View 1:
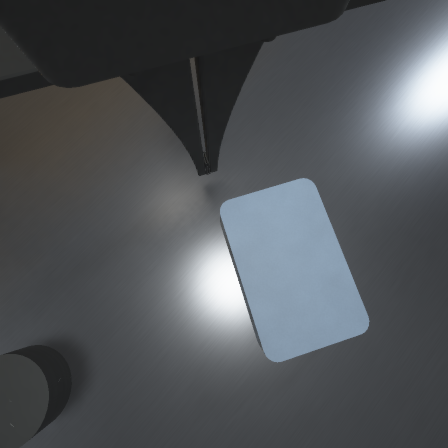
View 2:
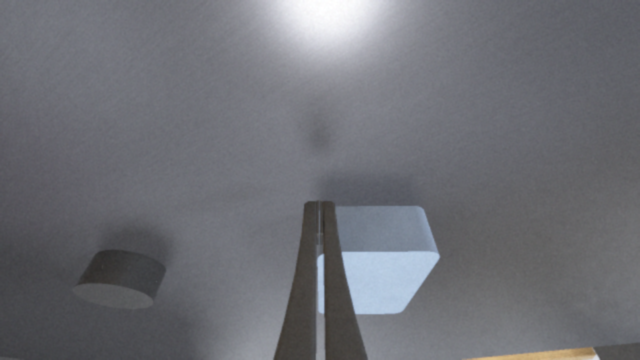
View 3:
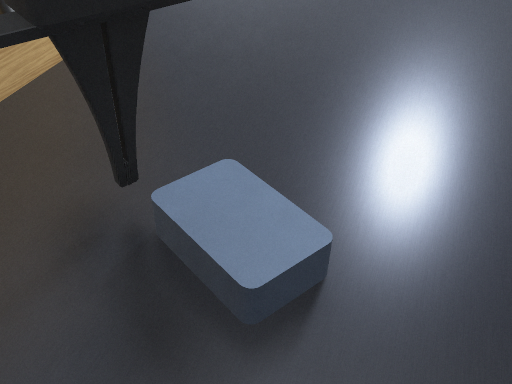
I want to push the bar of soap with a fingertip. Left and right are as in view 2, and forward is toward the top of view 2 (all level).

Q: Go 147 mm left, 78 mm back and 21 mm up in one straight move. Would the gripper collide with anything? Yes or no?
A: No
